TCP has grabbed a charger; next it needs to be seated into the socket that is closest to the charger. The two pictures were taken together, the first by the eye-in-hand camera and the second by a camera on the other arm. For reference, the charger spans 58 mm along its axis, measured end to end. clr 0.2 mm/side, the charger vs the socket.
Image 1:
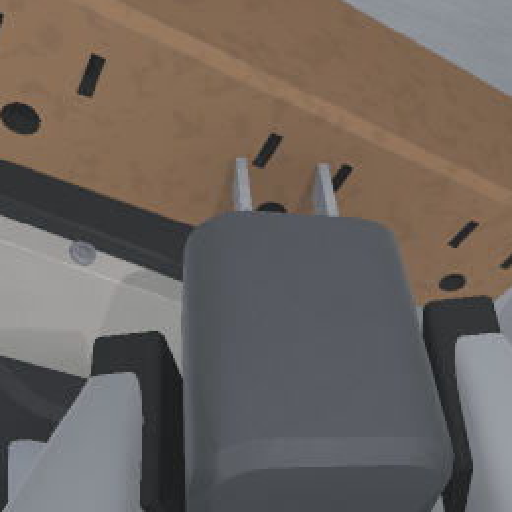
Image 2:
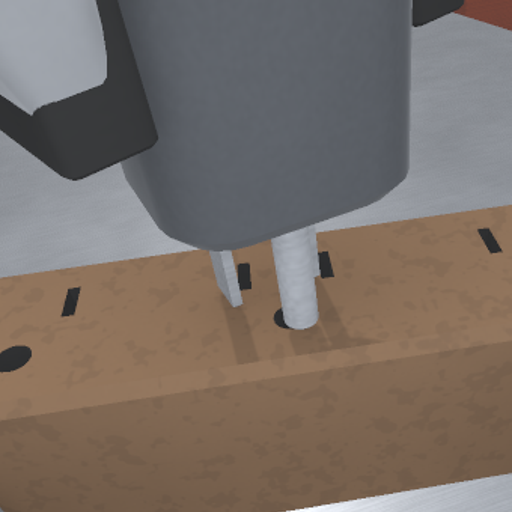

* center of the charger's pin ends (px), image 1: (276, 201)
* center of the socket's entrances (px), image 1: (287, 189)
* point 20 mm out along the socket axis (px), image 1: (297, 281)
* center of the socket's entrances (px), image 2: (287, 290)
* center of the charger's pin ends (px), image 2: (283, 299)
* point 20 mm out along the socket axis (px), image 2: (267, 166)
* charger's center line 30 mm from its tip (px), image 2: (249, 83)
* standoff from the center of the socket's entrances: 0.7 mm
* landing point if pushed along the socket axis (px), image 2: (284, 302)
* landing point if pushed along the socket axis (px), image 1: (275, 199)
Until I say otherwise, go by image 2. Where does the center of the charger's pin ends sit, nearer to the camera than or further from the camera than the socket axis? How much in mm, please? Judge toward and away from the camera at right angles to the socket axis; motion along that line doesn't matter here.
nearer, 2.7 mm
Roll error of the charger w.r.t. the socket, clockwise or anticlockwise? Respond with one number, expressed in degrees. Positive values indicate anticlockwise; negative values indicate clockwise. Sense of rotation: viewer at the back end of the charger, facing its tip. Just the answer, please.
+21
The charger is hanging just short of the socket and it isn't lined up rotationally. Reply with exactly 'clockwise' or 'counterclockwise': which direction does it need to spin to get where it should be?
clockwise
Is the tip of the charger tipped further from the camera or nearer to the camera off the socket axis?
nearer
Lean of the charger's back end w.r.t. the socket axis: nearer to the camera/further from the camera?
further
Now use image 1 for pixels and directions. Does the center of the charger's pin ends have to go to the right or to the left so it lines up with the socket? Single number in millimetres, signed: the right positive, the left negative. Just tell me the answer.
+2.1
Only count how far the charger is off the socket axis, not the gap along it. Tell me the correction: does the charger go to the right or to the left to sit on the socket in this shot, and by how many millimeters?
To the right, 2.1 millimeters
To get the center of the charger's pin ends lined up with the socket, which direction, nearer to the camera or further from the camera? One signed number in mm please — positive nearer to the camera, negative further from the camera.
+1.9
